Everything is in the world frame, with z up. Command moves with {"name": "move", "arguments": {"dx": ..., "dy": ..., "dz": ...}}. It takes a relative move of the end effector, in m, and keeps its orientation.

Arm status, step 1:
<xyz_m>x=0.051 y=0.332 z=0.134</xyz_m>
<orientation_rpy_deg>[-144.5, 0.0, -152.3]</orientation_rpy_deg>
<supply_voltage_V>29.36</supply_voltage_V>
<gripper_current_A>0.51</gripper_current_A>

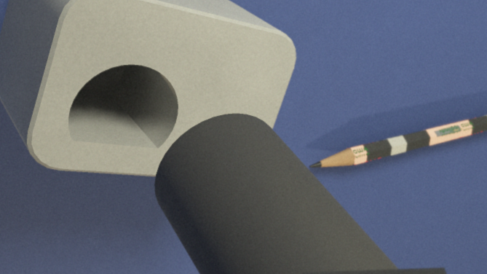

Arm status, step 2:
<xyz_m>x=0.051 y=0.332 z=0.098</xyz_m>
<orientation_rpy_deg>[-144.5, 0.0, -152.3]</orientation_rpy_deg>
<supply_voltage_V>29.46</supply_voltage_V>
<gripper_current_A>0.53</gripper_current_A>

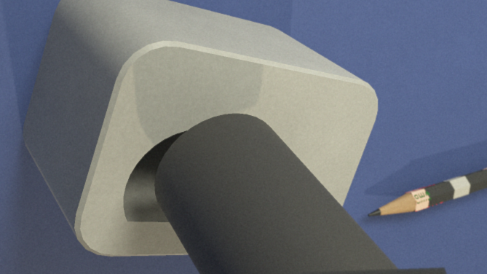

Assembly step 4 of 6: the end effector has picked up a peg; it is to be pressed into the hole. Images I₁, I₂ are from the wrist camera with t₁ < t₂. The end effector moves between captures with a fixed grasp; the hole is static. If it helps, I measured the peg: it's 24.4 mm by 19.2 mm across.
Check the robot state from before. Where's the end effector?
x=0.051 y=0.332 z=0.098

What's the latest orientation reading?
[-144.5, 0.0, -152.3]
